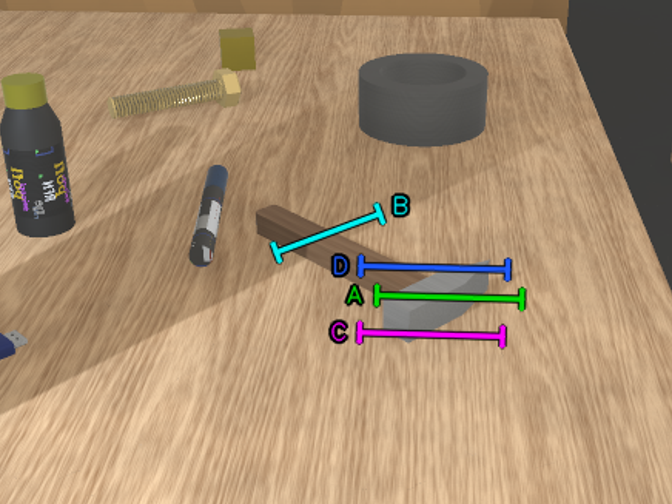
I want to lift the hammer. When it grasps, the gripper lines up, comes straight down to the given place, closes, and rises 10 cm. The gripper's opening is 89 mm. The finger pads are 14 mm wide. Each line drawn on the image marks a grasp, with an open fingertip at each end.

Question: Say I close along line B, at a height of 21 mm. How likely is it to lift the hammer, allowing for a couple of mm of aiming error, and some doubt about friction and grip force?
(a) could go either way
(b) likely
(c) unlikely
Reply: c
